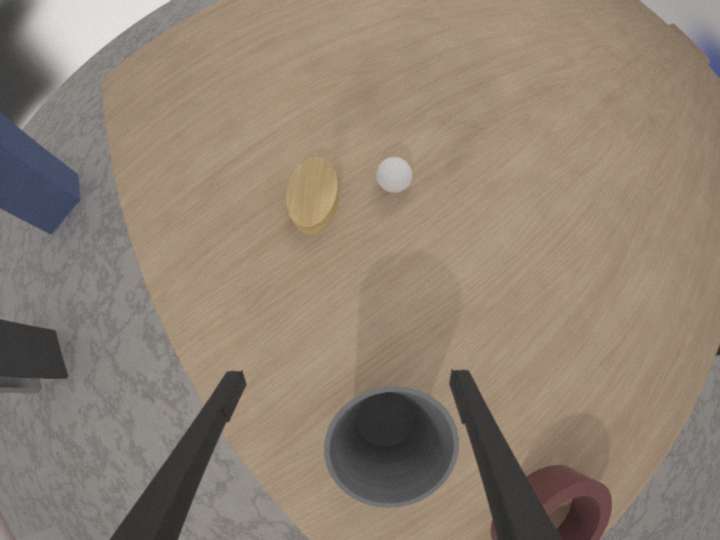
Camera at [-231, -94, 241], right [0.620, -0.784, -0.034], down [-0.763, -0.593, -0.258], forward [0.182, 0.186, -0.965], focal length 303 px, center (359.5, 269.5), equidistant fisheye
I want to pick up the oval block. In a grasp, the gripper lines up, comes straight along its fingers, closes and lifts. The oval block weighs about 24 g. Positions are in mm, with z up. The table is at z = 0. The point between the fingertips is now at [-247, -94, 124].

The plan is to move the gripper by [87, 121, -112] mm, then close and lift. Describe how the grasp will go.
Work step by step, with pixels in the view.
Open fingertips: [267, 196] and [357, 190]
Their height above the table: 12 mm
Way in: clear.
The fingers overlap it by 9 mm from their tips.
Width at the pads: 43 mm
Once gripped, the pads press on it head-on.
Weight: about 24 g
Center of mass: [313, 194]
The pads can hold that.
Answer: It's held firmly, and lifts cleanly.

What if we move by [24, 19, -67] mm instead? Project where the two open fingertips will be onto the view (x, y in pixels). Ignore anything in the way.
[289, 319] and [420, 316]

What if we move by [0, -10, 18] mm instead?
[245, 400] and [486, 396]
